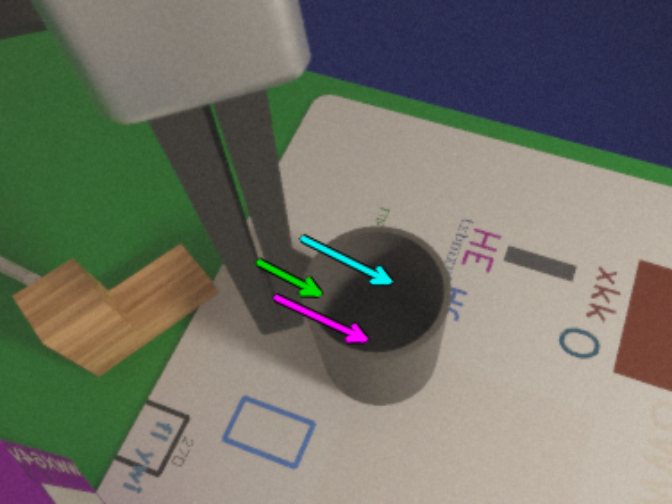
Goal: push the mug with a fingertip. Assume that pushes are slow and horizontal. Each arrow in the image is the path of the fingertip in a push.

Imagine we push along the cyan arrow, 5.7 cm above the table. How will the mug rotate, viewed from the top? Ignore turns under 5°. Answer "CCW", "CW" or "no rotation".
CW
